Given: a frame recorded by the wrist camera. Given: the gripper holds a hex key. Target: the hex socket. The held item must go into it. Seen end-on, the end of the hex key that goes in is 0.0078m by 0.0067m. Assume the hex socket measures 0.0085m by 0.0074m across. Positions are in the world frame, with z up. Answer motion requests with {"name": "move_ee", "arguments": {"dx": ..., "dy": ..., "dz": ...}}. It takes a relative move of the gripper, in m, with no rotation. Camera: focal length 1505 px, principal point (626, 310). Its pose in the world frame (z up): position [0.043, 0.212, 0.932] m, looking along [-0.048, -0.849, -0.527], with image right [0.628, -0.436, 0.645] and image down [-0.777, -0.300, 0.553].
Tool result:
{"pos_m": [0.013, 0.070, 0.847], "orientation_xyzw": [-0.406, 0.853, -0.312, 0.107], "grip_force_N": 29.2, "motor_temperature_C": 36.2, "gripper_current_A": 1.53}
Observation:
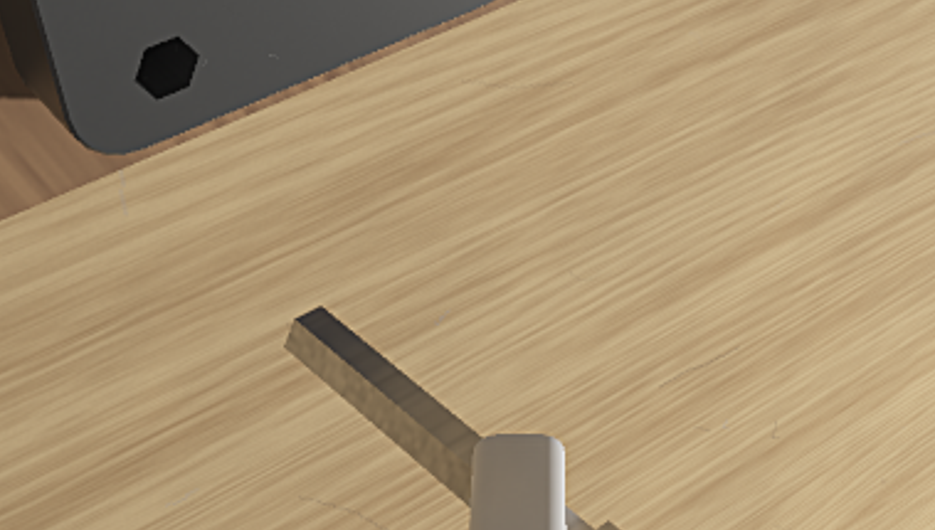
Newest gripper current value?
1.53 A
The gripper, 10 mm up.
{"name": "move_ee", "arguments": {"dx": 0.000, "dy": 0.000, "dz": 0.010}}
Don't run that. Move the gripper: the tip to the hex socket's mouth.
{"name": "move_ee", "arguments": {"dx": 0.015, "dy": 0.022, "dz": -0.023}}
